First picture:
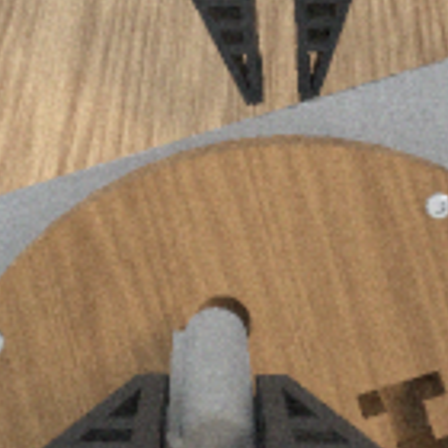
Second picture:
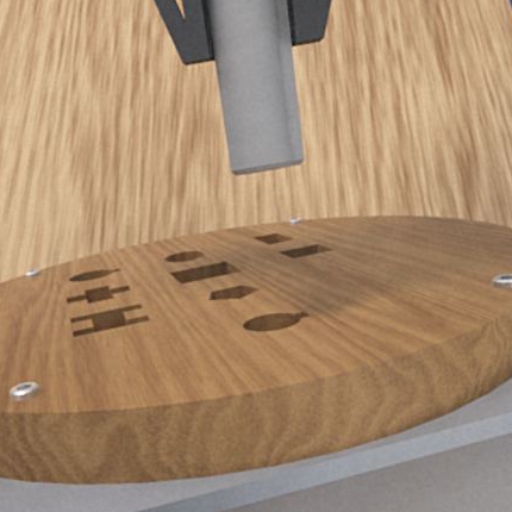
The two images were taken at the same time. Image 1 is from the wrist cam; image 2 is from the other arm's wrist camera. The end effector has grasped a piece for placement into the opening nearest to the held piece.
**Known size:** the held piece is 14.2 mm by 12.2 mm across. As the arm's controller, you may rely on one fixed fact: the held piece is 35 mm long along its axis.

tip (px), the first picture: [215, 336]
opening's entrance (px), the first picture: [222, 324]
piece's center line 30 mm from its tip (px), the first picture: [218, 431]
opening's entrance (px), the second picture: [271, 321]
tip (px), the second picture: [262, 170]
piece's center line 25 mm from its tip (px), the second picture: [244, 27]
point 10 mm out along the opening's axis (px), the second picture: [266, 278]
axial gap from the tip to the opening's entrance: 33.4 mm
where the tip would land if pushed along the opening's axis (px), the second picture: [282, 334]
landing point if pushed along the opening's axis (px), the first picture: [214, 280]
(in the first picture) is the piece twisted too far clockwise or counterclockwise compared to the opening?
clockwise
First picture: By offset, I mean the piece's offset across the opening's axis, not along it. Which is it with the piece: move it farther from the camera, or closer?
Move it farther from the camera, 10.1 mm.
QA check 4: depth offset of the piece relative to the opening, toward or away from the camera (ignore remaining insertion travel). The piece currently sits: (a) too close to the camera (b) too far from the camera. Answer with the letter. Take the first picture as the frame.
a
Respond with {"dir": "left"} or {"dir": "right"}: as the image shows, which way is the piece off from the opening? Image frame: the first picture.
{"dir": "left"}
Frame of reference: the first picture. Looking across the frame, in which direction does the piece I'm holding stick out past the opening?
To the left.
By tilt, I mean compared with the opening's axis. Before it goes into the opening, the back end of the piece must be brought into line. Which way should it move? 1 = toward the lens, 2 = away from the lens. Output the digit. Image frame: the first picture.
1
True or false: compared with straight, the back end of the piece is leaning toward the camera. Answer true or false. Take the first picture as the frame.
false
